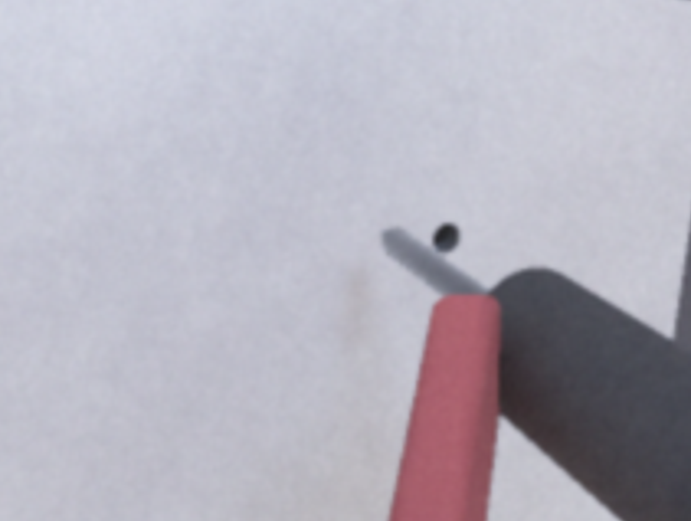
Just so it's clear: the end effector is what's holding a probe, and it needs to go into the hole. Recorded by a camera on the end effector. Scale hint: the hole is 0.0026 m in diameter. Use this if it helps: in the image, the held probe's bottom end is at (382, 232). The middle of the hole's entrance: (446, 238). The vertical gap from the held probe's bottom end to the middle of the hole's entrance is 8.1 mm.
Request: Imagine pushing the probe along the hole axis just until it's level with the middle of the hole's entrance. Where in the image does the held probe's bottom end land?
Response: (359, 210)
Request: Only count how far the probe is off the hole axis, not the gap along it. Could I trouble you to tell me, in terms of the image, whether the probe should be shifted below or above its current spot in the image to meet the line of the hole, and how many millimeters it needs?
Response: Below, 3 mm
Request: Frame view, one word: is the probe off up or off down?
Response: up
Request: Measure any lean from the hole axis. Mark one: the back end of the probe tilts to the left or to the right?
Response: right
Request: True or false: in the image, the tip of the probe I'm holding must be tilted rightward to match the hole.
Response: True
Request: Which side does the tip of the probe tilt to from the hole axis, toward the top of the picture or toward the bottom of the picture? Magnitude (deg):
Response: 0°
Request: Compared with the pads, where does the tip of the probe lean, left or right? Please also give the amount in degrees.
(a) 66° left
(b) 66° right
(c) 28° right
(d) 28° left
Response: d
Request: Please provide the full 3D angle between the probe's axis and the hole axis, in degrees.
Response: 4°
